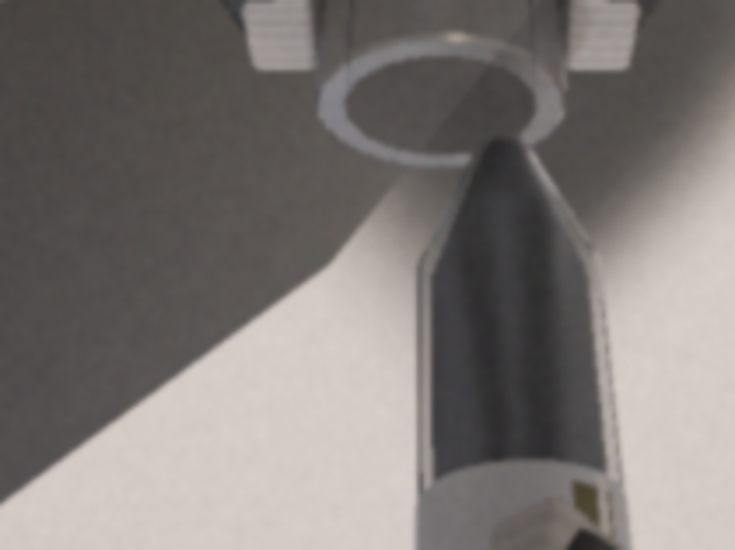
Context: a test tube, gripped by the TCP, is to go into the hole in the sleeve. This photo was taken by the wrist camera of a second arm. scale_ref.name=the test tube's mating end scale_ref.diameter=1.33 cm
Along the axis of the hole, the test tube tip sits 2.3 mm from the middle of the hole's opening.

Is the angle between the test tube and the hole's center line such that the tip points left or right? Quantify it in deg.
1 degree left

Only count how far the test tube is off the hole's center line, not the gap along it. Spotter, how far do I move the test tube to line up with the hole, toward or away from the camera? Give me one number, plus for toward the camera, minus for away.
+1 mm

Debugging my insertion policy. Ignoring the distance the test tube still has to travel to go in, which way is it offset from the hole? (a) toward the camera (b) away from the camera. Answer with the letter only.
b

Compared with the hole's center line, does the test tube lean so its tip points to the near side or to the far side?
far side

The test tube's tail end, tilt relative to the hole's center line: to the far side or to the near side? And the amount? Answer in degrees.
8 degrees to the near side
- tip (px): (501, 140)
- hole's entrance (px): (441, 108)
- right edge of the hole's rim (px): (536, 107)
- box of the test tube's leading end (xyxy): [480, 127, 522, 153]
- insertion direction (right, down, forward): [0.00, -0.83, 0.55]
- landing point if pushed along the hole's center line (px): (500, 115)
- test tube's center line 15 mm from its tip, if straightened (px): (506, 324)
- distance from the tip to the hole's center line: 5 mm
